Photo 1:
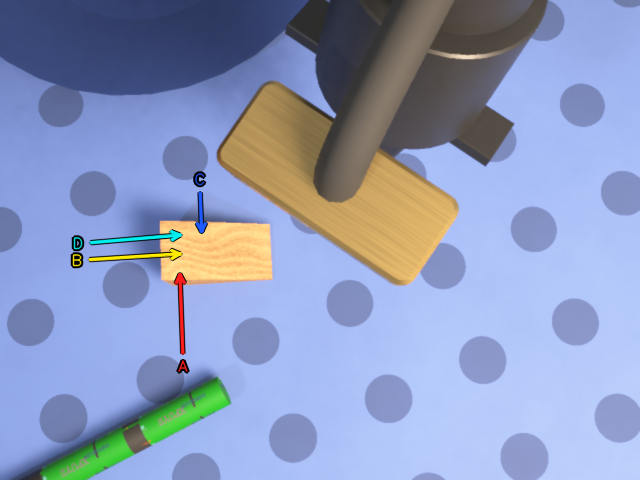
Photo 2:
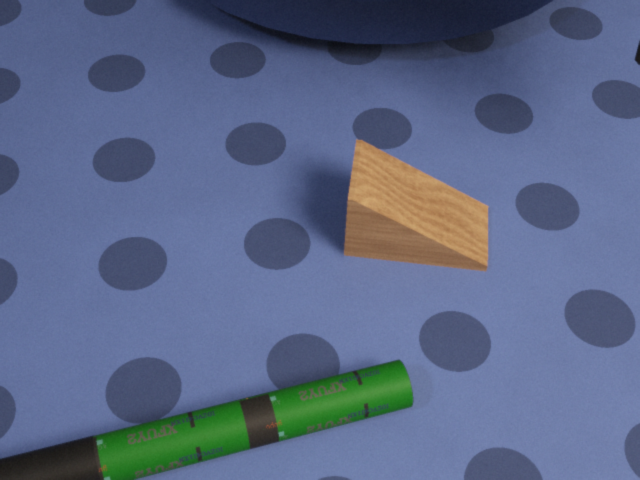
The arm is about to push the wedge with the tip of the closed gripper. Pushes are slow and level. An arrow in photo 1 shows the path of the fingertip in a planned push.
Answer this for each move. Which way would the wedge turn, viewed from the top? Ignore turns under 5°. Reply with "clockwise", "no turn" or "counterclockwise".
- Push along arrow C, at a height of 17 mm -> no turn
